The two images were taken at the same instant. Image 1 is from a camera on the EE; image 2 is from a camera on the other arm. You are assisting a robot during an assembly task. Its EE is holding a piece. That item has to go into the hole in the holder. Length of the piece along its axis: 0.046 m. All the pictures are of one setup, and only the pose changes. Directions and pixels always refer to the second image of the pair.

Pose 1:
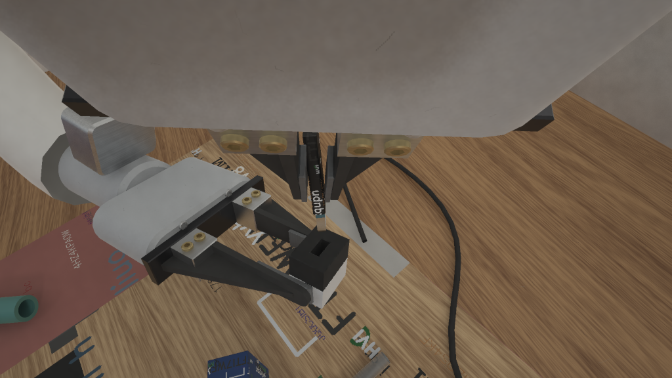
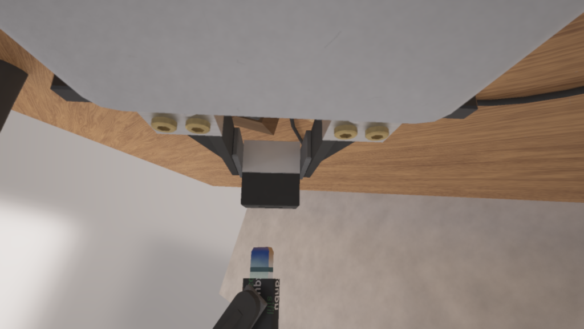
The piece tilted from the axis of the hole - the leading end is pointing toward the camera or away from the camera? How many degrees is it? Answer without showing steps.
away, 8.5°
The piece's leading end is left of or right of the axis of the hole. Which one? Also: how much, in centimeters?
left, 0.29 cm
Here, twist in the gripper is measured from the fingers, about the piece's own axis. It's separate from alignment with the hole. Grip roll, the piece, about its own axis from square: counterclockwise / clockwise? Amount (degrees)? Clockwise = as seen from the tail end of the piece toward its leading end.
clockwise, 0.2°
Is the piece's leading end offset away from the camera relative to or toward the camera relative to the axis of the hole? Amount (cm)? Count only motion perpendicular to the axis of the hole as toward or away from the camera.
away, 0.24 cm
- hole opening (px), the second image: (270, 207)
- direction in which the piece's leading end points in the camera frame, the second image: [0.01, -0.94, 0.35]

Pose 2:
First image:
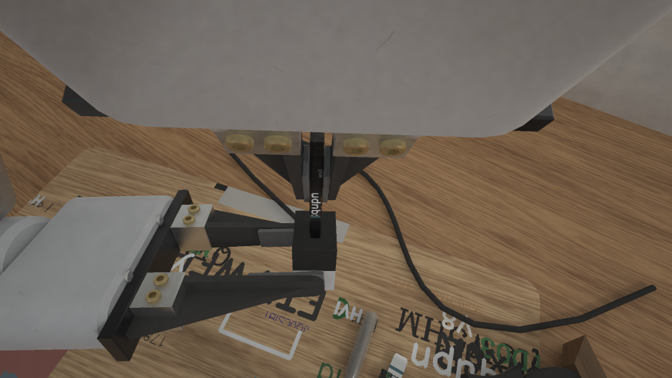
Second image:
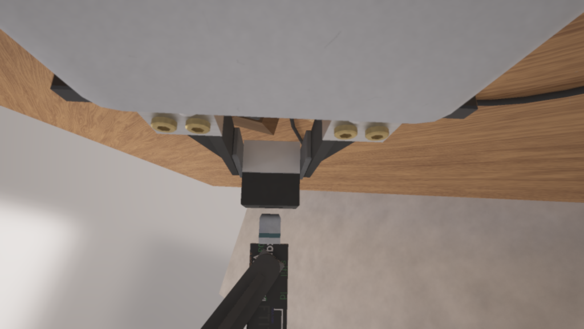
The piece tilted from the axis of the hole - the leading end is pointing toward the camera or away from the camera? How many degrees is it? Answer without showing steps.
0.0°
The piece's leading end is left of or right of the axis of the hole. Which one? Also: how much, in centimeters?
0.00 cm
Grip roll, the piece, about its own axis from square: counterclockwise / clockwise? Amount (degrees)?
0.0°
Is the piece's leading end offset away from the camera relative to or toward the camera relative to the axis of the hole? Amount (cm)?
0.00 cm
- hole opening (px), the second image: (270, 207)
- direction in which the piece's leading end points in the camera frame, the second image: [0.02, -0.98, 0.21]

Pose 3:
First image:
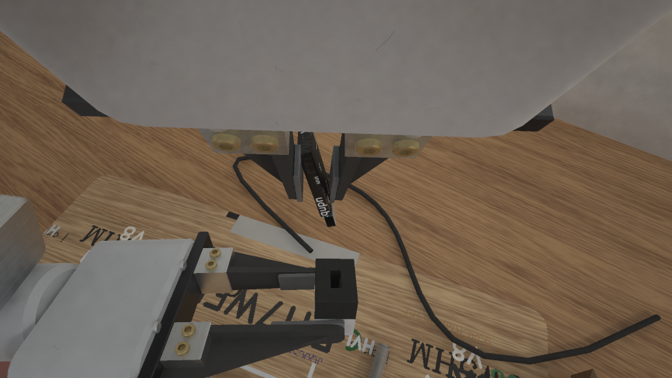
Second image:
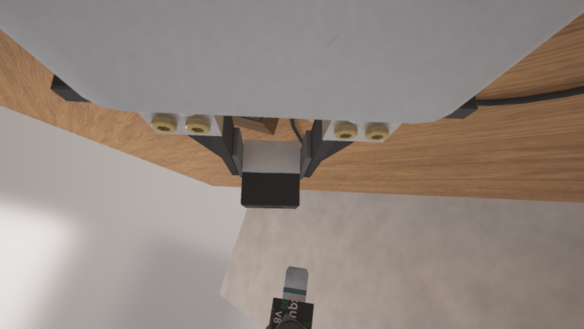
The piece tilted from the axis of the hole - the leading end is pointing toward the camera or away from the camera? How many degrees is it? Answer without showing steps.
away, 15.1°
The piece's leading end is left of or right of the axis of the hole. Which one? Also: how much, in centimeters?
right, 1.22 cm
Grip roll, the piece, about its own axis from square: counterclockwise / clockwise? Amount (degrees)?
counterclockwise, 1.2°
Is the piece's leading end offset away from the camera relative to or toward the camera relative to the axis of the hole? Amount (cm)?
toward, 0.23 cm
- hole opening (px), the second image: (270, 207)
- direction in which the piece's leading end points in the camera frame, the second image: [0.14, -0.88, 0.45]
